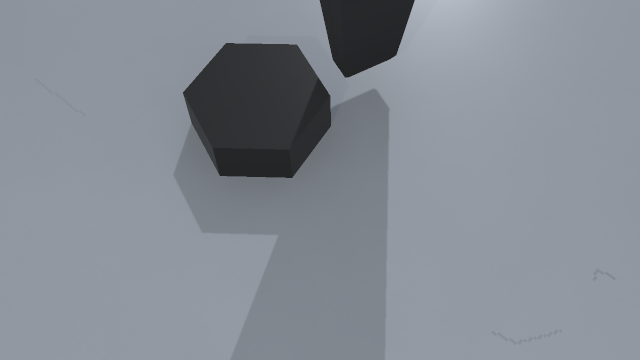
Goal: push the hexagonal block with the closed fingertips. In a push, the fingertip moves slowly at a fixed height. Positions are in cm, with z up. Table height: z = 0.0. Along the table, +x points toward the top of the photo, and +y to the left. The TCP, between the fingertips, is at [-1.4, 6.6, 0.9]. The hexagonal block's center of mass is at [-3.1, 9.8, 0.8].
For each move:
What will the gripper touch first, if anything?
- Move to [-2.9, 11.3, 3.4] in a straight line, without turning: The hexagonal block
